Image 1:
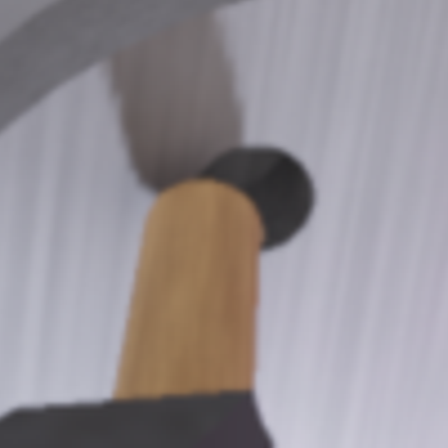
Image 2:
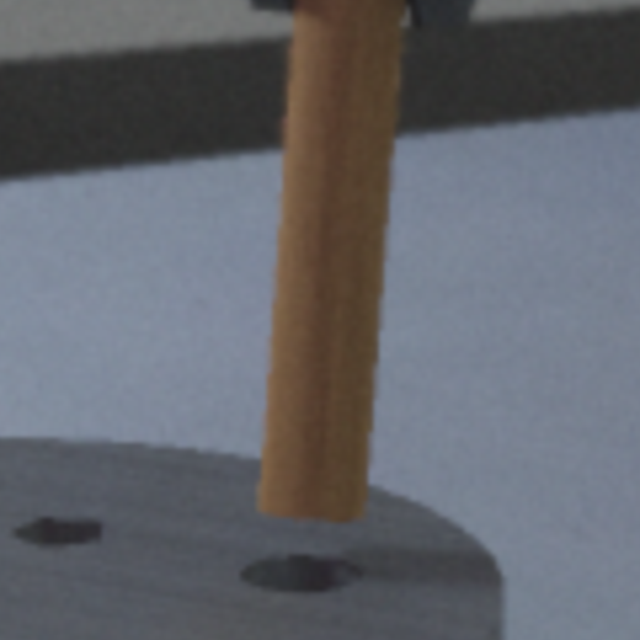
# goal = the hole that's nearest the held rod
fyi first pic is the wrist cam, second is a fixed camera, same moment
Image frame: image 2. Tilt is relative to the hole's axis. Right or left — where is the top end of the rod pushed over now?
It is pushed over to the right.
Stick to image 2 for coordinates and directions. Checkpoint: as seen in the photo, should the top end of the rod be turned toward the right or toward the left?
left
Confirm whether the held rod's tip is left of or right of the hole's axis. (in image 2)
right
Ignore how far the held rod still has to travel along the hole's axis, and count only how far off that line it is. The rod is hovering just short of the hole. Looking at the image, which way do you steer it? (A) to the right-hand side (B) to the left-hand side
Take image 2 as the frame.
B
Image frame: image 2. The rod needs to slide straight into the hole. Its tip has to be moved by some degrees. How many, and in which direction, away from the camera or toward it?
9 degrees, away from the camera.
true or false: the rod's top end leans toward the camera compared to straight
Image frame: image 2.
false
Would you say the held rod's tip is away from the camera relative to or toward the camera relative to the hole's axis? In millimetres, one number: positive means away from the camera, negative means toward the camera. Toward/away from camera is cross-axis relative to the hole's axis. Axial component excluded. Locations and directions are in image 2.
6
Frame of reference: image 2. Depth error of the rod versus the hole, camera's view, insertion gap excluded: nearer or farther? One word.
farther
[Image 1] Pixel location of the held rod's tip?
(203, 231)
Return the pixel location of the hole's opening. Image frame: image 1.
(254, 200)
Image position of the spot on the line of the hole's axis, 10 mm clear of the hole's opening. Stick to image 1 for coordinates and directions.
(271, 239)
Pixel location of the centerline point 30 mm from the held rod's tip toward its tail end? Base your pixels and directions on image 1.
(187, 375)
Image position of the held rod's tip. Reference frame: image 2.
(311, 513)
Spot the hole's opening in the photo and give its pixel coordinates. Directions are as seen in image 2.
(301, 573)
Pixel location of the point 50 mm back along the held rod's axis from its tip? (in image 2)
(348, 20)
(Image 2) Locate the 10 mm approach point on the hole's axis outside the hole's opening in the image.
(301, 478)
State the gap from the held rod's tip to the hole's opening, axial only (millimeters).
5 mm
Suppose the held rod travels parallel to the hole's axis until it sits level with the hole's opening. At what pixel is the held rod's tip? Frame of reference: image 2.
(311, 557)
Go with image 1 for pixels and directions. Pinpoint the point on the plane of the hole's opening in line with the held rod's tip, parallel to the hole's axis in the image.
(196, 213)
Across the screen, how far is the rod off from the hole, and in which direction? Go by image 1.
6 mm to the left
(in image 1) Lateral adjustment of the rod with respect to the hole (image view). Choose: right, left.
Right
